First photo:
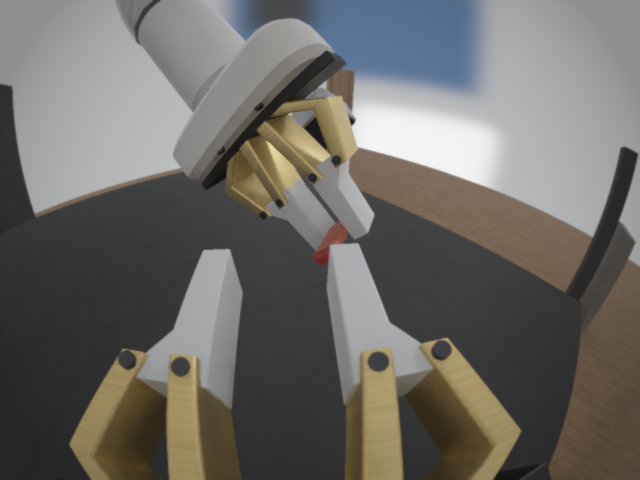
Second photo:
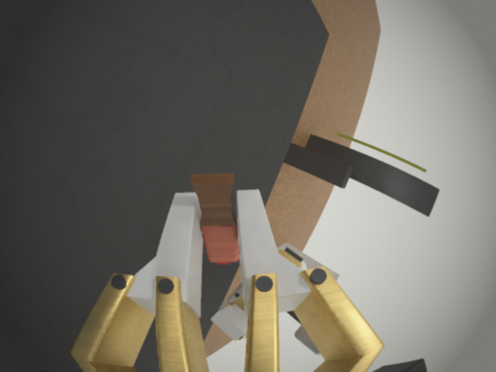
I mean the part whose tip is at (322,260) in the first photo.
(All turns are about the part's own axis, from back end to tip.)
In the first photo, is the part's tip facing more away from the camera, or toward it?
Toward
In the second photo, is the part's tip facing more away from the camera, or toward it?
Away
